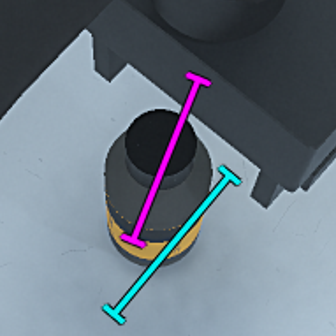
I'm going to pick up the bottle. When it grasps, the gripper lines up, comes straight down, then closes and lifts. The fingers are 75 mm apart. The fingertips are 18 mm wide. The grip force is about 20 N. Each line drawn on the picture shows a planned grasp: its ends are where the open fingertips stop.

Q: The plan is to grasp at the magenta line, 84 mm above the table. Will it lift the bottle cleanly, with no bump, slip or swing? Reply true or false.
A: true
